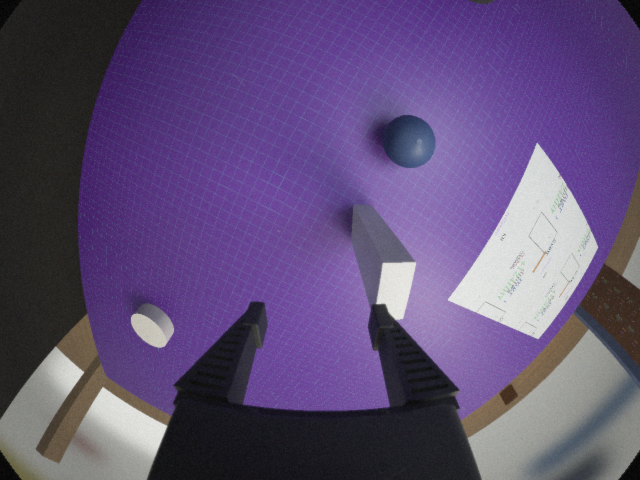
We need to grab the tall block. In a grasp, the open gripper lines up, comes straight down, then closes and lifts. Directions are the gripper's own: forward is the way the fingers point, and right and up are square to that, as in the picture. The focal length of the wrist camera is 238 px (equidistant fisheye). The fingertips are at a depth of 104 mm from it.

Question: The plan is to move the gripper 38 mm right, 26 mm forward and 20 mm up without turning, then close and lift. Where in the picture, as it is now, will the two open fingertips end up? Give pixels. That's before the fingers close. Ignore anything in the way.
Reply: (347, 252) and (431, 253)

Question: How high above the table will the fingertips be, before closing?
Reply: 88 mm

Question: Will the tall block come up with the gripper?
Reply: Yes.

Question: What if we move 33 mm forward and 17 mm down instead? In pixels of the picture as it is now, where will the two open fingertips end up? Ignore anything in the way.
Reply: (279, 300) and (356, 302)

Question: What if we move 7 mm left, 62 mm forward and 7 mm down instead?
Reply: (275, 264) and (342, 265)

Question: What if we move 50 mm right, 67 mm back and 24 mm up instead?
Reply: (445, 427) and (570, 373)

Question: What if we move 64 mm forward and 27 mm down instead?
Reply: (286, 285) and (350, 286)

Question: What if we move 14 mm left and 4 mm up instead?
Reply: (235, 304) and (338, 308)

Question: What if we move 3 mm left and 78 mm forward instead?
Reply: (283, 245) and (347, 246)

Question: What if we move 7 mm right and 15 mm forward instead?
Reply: (286, 295) and (378, 296)

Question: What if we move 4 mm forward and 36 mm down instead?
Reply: (275, 357) and (359, 359)
